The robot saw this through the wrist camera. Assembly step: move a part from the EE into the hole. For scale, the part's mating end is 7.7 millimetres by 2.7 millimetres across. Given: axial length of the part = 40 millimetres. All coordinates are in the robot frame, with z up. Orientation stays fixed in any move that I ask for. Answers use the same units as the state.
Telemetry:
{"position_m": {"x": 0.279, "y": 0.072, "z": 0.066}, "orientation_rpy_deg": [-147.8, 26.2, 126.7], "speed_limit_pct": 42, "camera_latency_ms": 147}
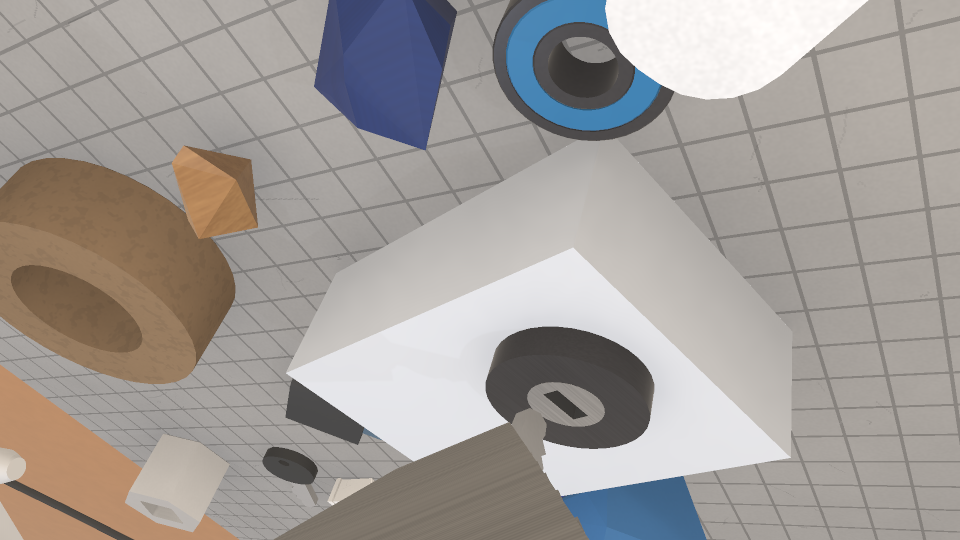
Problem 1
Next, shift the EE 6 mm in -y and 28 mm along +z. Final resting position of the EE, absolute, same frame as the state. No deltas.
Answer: {"x": 0.279, "y": 0.066, "z": 0.094}
